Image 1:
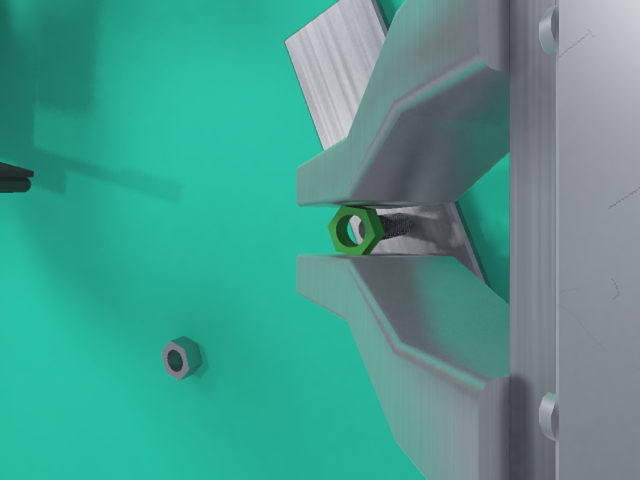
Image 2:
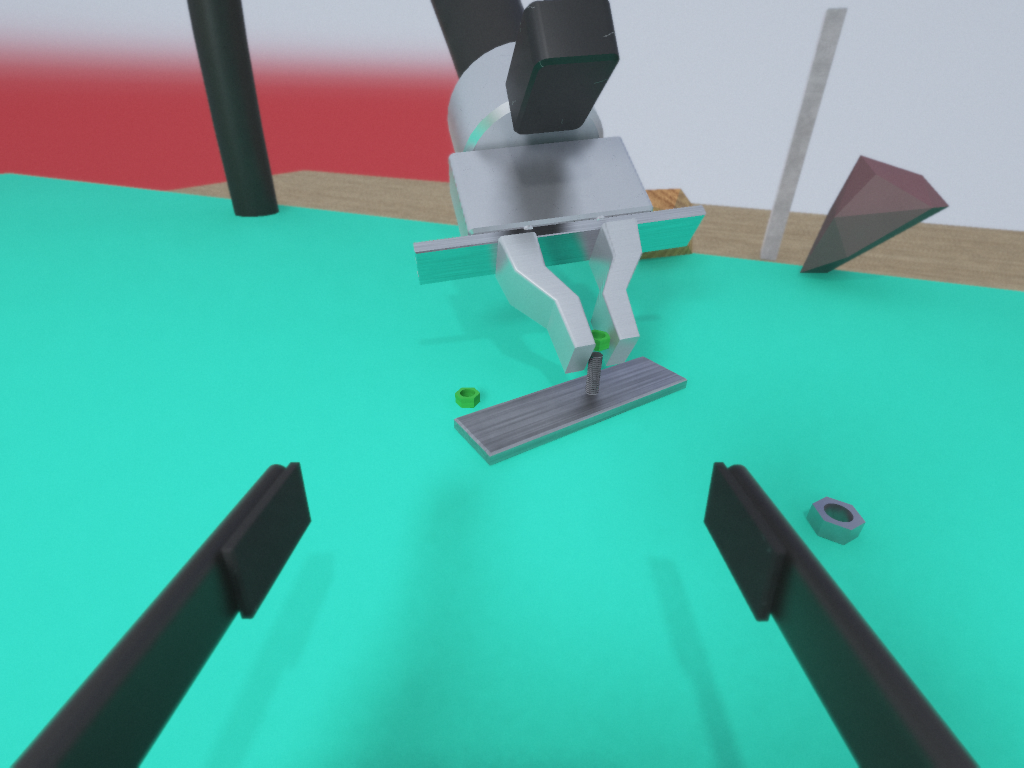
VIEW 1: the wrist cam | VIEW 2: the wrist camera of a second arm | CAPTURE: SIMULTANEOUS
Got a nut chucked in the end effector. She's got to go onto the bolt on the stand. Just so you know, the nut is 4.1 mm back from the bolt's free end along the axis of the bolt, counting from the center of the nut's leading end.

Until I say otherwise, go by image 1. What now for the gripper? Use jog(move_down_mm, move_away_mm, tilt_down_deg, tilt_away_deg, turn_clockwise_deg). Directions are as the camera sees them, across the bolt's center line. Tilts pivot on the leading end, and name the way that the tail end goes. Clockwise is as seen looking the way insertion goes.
jog(0.4, 0.0, 0, -1, 0)
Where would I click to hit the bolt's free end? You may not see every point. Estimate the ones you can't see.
[369, 229]
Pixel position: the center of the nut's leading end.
[361, 229]
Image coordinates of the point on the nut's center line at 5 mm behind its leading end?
[350, 231]
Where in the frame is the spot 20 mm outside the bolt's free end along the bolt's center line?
[323, 237]
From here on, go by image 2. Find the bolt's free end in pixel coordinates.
[596, 354]
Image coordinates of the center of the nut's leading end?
[596, 345]
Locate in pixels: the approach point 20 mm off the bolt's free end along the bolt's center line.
[601, 310]
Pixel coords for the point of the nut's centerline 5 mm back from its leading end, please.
[597, 335]
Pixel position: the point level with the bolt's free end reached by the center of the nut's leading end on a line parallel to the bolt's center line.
[595, 354]
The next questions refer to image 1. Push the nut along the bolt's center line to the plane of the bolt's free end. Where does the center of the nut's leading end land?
[369, 227]
